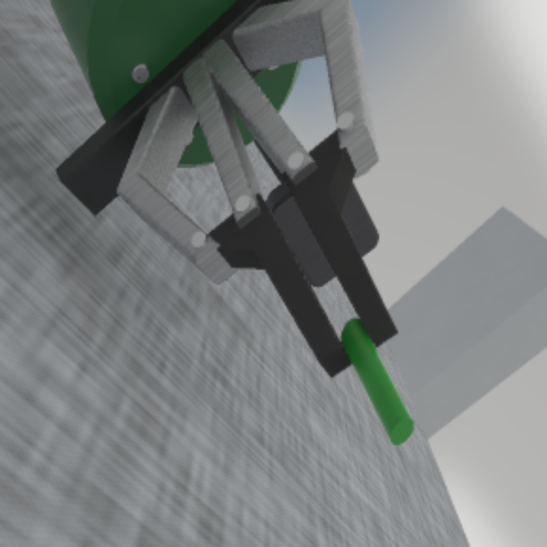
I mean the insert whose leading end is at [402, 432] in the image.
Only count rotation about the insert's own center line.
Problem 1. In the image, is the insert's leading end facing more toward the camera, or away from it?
toward
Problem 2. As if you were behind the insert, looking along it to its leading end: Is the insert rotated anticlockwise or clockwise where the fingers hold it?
anticlockwise
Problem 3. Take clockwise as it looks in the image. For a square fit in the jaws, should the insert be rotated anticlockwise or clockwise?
anticlockwise
